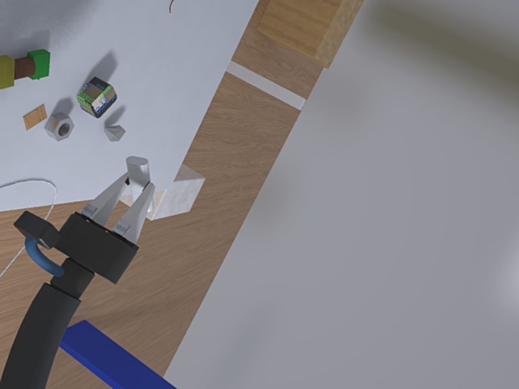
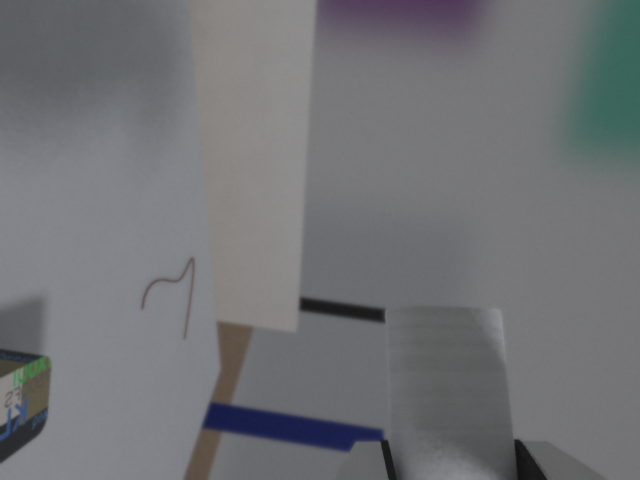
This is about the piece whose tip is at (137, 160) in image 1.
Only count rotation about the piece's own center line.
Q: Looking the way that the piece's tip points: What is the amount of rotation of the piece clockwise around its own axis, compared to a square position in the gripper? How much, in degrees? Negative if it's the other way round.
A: +18.4
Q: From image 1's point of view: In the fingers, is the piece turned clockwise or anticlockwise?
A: Anticlockwise
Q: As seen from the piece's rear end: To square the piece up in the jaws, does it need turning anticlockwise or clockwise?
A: Anticlockwise
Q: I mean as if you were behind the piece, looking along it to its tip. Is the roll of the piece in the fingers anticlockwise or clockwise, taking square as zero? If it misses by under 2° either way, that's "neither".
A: Clockwise
